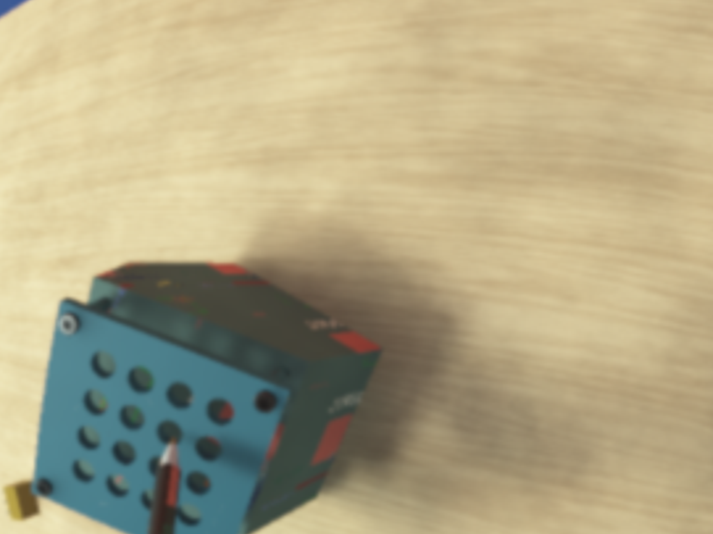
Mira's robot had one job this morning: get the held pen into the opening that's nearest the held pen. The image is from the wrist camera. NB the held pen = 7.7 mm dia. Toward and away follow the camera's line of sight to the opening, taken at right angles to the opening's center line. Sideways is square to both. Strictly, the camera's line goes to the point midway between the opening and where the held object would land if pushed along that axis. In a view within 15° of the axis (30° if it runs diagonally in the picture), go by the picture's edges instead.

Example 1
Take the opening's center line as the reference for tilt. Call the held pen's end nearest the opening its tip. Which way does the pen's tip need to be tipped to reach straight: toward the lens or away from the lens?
Away from the lens, by 18°.
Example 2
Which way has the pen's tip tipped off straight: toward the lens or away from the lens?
Toward the lens, by 18°.
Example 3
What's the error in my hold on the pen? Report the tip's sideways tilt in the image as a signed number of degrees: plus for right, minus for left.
-23°
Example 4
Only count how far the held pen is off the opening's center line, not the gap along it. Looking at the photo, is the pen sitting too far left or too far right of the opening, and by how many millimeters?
Too far right, 2 mm
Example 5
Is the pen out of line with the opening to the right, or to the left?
right
